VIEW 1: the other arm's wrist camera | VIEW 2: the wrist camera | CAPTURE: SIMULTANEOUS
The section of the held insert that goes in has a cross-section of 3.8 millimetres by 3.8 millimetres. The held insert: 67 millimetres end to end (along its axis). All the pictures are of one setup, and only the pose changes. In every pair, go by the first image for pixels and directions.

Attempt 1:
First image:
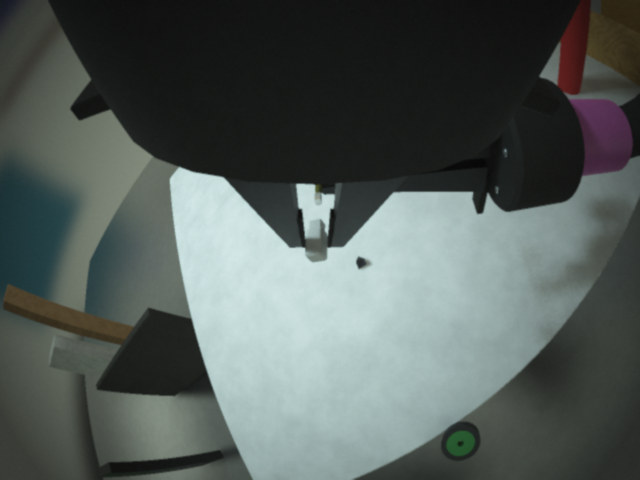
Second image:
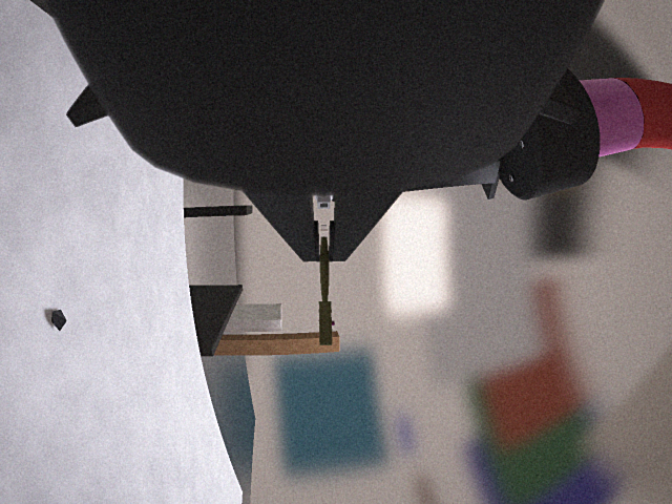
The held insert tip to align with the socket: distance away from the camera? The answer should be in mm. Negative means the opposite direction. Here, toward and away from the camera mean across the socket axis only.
0

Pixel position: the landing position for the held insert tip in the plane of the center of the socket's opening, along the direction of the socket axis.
[317, 222]

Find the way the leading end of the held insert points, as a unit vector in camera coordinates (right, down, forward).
[-0.03, 0.88, -0.47]

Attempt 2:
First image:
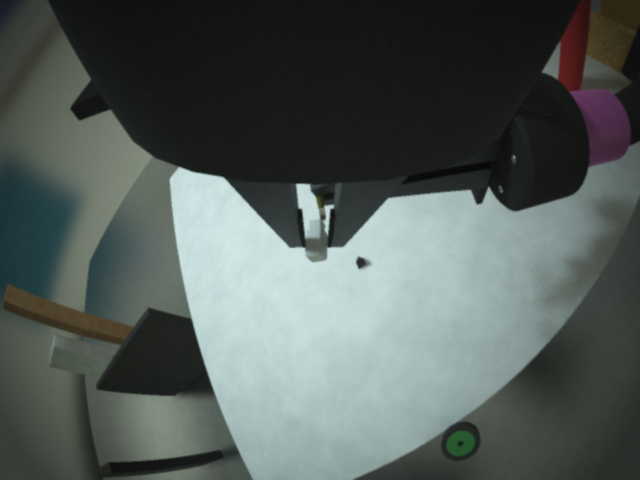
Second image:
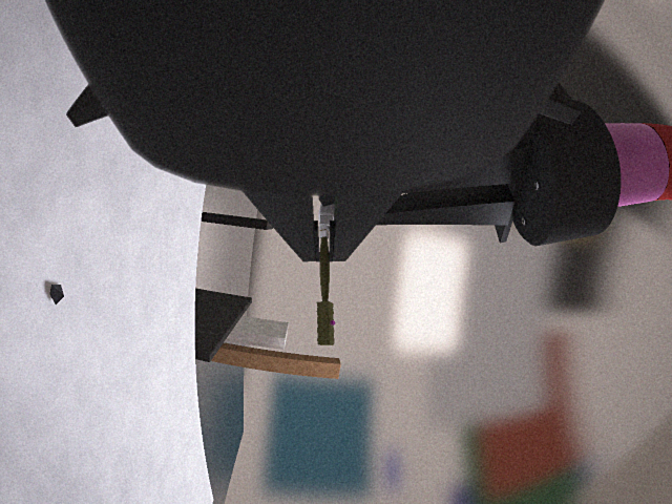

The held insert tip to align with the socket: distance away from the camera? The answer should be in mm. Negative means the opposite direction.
1

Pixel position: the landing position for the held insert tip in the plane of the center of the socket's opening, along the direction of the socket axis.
[323, 222]

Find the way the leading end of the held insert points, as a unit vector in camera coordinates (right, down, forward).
[0.12, 0.92, -0.37]

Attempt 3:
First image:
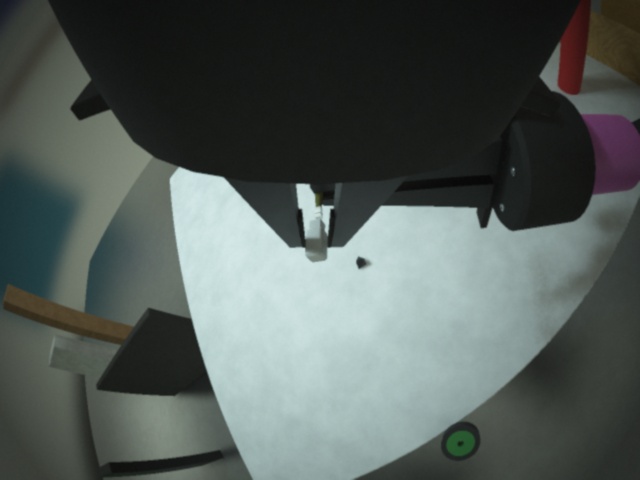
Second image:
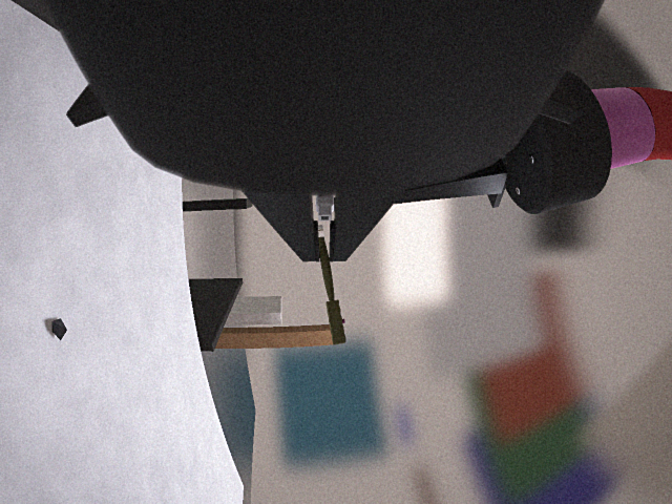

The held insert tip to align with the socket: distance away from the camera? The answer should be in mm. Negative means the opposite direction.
-3

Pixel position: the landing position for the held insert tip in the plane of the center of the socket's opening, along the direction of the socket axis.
[318, 225]

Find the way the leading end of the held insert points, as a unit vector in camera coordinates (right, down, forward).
[0.00, 0.94, -0.34]

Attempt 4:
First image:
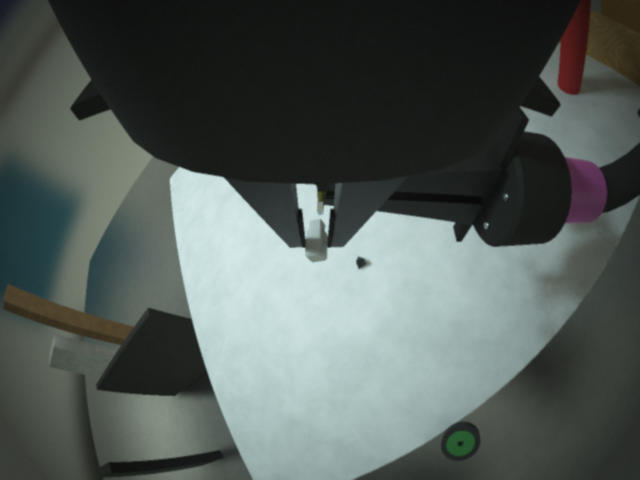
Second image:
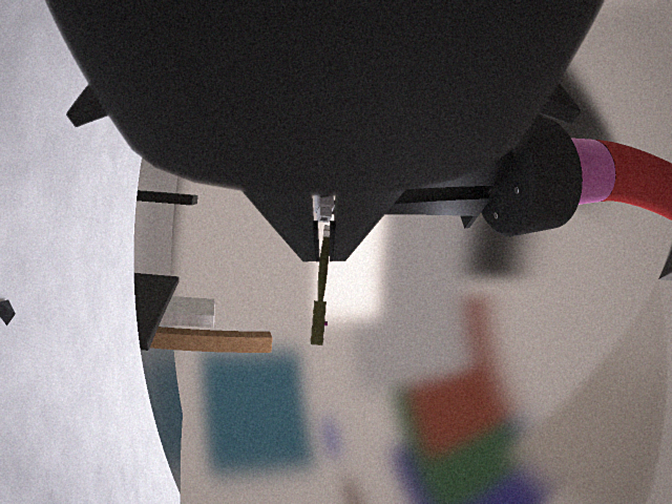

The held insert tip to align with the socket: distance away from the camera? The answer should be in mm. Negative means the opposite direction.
2

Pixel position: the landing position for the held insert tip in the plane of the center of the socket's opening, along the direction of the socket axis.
[319, 221]

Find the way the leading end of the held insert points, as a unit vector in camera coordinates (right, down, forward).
[-0.04, 0.83, -0.56]

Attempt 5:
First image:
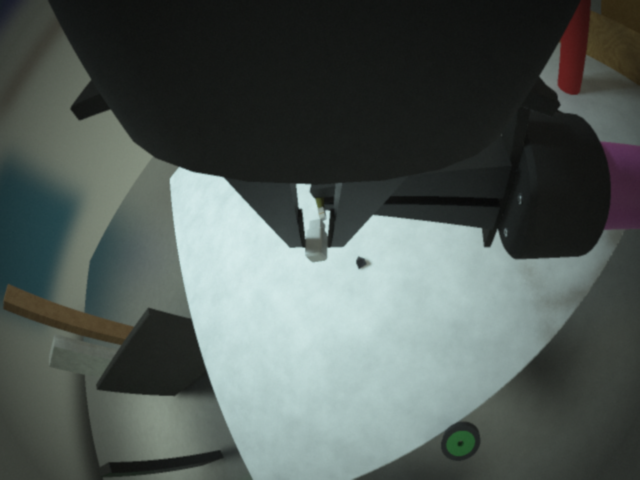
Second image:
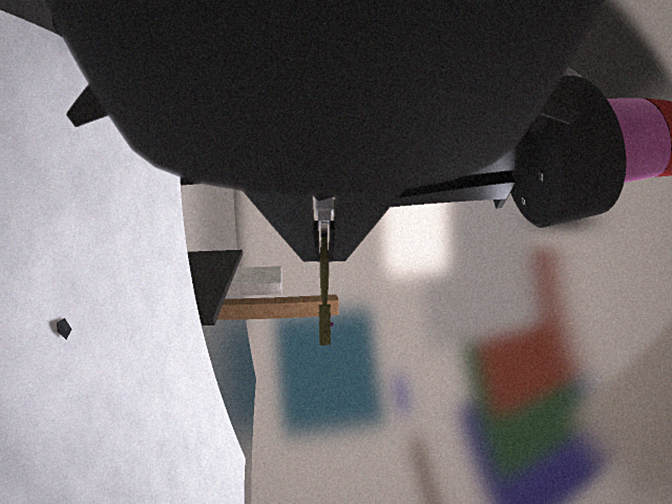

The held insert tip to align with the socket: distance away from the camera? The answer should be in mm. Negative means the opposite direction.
2

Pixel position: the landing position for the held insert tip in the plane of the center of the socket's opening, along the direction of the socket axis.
[323, 221]

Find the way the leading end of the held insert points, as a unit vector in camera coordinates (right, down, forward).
[0.14, 0.83, -0.54]
